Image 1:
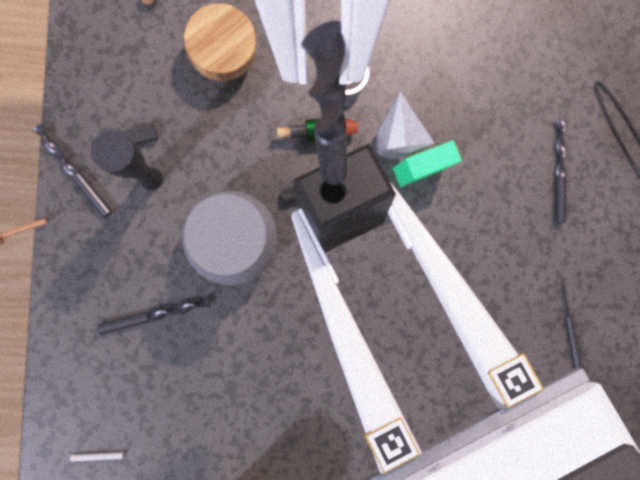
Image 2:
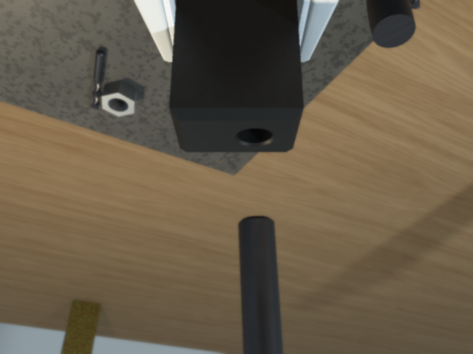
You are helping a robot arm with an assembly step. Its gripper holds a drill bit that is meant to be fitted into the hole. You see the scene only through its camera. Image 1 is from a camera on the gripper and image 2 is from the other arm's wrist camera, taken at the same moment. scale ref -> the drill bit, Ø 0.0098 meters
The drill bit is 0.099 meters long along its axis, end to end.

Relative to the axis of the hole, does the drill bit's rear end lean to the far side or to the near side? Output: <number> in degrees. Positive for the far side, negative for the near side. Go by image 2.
1
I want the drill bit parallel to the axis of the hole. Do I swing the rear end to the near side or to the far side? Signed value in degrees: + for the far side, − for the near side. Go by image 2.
-1
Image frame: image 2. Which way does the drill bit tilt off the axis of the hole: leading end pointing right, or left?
left
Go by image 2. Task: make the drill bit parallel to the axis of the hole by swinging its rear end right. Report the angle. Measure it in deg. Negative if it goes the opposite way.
-2
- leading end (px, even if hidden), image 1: [333, 172]
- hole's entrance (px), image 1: [333, 190]
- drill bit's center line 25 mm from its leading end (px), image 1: [332, 150]
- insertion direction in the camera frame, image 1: [0.01, 0.19, 0.98]
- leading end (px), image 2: [256, 219]
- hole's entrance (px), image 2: [254, 137]
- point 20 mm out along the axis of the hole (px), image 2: [255, 203]
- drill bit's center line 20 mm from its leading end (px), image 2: [260, 296]
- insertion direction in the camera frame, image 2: [0.00, -0.93, 0.38]
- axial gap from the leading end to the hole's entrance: 24.6 mm
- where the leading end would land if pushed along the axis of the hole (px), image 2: [254, 137]
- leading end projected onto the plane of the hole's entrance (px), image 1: [333, 190]
